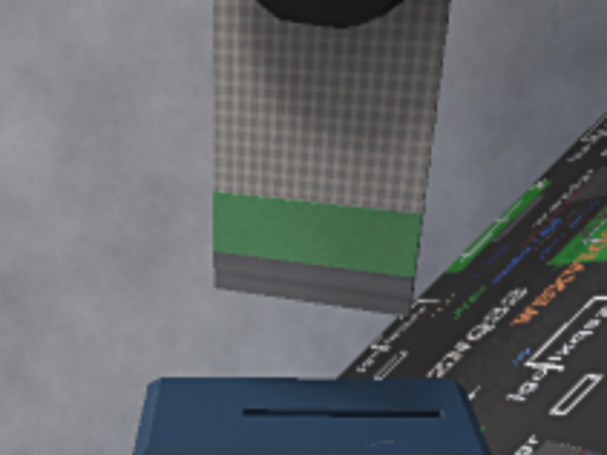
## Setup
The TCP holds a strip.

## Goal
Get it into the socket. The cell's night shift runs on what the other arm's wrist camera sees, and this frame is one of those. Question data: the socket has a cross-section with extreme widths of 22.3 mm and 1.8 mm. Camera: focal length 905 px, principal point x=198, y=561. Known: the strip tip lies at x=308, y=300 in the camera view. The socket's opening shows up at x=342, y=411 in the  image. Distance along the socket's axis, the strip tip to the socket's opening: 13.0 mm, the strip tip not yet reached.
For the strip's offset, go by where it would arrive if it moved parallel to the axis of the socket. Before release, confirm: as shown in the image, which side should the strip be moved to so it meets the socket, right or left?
Right

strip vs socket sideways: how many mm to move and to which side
4.5 mm, right

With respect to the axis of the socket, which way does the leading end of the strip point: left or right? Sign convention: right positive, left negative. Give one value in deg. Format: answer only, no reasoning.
0

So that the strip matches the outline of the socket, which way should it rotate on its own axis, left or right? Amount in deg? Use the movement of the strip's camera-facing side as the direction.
22 deg right

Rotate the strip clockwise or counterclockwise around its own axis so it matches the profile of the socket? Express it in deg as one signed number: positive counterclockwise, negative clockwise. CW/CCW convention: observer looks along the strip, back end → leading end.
22
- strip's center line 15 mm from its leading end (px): x=318, y=146
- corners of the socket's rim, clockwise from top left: x=243, y=406, x=440, y=409, x=442, y=416, x=243, y=414
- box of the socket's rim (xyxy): [243, 406, 442, 416]
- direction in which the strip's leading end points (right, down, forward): [0.01, 0.80, 0.60]
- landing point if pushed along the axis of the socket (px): x=301, y=412
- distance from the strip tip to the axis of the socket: 4.6 mm
